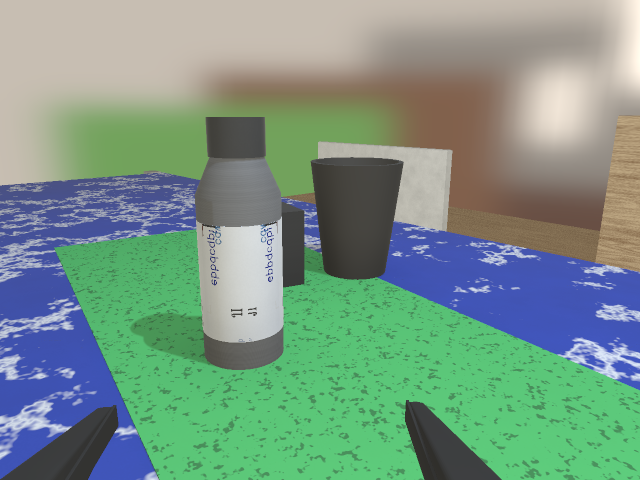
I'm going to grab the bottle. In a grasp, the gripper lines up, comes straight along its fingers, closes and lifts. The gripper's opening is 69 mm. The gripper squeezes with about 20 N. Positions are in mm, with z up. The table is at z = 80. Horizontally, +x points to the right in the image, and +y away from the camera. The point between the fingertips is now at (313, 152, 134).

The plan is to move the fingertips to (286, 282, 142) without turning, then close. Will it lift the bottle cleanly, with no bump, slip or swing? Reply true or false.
true

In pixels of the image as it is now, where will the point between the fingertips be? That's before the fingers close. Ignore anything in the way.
(238, 241)

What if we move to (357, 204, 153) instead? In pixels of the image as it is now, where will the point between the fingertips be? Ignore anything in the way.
(411, 269)

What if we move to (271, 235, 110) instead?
(186, 342)

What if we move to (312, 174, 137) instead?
(267, 354)

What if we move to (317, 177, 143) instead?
(285, 332)
